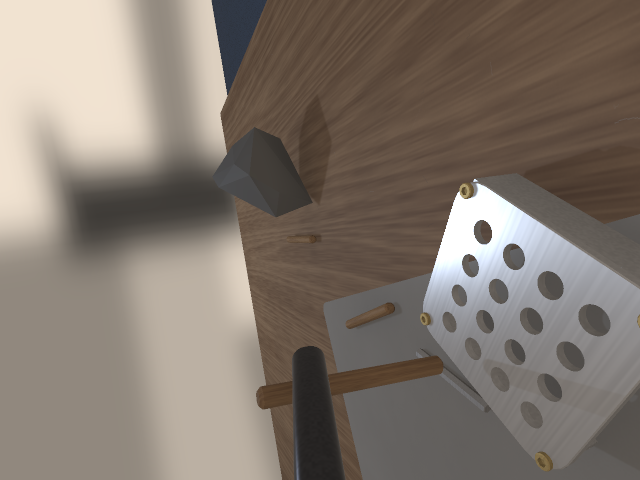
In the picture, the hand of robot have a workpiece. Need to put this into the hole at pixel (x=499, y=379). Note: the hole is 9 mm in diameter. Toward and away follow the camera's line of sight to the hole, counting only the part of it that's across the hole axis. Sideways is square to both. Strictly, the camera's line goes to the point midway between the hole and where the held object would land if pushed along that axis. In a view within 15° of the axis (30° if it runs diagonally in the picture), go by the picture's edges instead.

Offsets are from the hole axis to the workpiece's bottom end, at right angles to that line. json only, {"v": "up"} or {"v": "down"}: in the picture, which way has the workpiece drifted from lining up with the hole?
{"v": "up"}
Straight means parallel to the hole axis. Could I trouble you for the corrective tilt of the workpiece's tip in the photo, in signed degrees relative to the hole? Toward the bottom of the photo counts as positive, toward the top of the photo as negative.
-6.0°
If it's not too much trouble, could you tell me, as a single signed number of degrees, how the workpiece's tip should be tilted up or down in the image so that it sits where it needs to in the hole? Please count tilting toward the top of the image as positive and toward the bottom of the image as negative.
+6.0°
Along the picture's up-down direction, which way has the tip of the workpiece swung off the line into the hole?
Downward
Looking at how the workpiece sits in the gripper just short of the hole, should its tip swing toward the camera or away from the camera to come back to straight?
Its tip should swing 3.9° toward the camera.
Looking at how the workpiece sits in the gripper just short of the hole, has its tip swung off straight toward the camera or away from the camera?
Its tip has swung 3.9° away from the camera.
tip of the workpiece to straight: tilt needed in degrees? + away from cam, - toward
-3.9°
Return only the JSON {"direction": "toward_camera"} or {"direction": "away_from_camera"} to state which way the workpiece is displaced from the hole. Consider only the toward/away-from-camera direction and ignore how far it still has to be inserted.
{"direction": "away_from_camera"}
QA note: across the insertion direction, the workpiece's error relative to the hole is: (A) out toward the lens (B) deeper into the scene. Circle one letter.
B
